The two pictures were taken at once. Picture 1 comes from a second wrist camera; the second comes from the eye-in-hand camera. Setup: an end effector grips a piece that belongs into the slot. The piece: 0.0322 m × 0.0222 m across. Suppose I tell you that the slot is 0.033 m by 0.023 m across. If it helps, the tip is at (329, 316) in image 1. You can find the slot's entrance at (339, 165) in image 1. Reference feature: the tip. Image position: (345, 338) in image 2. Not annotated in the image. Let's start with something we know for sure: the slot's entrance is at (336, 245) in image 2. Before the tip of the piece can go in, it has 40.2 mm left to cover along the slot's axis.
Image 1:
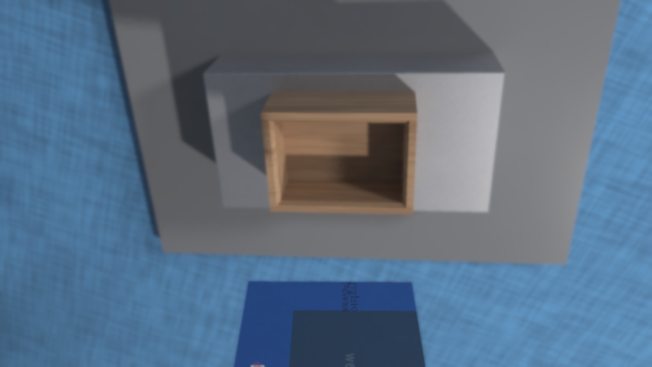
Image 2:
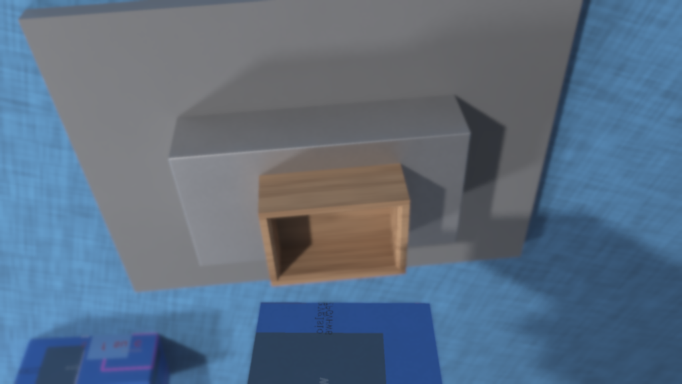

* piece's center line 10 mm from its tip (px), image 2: (344, 379)
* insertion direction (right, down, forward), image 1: [0.10, -0.48, 0.87]
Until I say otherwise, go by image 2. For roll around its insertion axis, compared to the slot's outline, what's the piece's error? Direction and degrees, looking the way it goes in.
Clockwise 2°
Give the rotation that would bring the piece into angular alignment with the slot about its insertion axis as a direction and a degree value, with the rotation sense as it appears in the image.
anticlockwise 2 deg
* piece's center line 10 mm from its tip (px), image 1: (329, 355)
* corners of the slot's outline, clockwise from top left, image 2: (270, 220), (398, 209), (396, 268), (280, 279)
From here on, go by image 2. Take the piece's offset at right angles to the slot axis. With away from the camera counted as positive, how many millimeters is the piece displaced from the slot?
-15 mm
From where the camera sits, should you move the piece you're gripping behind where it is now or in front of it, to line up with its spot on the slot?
Behind
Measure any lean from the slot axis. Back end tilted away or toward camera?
toward
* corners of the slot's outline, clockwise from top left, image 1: (272, 123), (405, 124), (402, 204), (279, 202)
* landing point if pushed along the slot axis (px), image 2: (330, 204)
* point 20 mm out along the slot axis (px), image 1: (332, 204)
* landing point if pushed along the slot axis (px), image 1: (344, 215)
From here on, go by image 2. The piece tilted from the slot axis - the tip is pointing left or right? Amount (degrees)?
right, 5°
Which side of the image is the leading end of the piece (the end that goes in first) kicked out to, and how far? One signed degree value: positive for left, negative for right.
-5°
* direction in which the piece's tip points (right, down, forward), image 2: [0.01, -0.58, 0.82]
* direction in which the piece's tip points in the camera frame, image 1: [0.01, -0.58, 0.82]
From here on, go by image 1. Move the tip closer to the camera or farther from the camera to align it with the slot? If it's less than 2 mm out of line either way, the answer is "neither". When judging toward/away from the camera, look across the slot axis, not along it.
closer
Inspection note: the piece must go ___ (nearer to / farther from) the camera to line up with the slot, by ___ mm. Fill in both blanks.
Nearer to, 15 mm
